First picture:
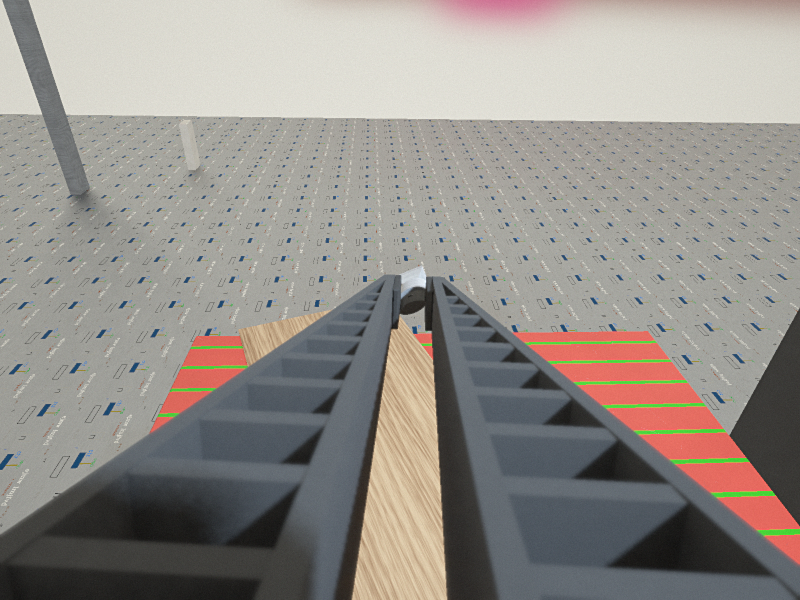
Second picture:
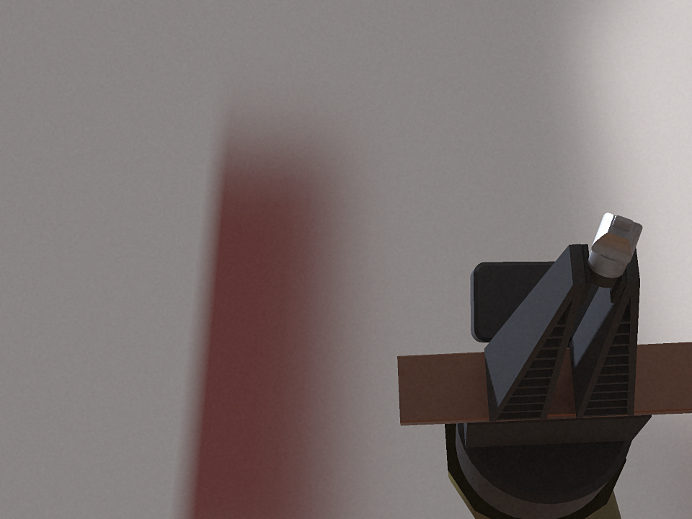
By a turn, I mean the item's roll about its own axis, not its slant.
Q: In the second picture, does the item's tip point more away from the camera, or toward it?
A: Toward
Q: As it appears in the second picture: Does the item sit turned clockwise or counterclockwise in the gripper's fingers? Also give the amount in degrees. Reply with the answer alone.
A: Clockwise, 25°
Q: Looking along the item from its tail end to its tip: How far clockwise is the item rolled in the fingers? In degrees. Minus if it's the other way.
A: -25
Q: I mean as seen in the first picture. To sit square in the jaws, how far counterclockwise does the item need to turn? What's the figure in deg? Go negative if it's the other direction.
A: -25
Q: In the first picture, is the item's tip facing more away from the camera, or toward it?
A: Away
